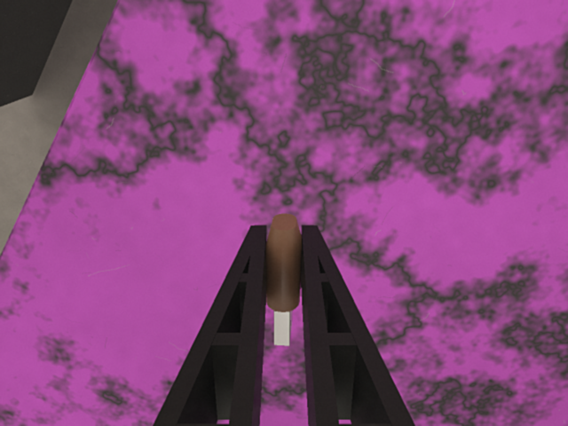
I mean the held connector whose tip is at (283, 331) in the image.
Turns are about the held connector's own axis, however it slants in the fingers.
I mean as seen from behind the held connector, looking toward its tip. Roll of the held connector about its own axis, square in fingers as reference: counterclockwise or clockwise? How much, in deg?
clockwise, 4 deg

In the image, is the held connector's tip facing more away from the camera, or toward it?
away

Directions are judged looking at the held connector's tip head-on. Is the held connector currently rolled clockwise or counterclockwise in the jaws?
counterclockwise

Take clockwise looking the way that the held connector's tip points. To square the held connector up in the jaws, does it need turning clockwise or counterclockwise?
counterclockwise
